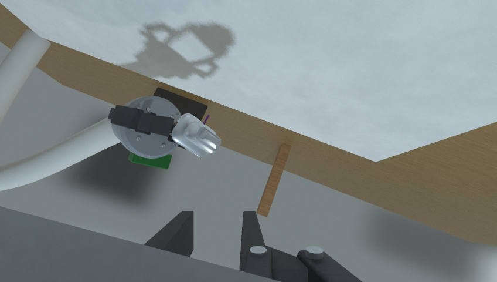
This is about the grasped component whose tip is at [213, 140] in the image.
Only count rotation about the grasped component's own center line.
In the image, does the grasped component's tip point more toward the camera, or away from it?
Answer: toward

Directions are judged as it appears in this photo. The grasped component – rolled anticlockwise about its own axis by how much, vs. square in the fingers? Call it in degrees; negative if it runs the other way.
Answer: -15

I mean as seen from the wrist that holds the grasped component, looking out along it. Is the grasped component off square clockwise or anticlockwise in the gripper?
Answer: anticlockwise

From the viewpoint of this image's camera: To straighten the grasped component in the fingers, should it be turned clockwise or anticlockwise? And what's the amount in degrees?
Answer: 15° anticlockwise
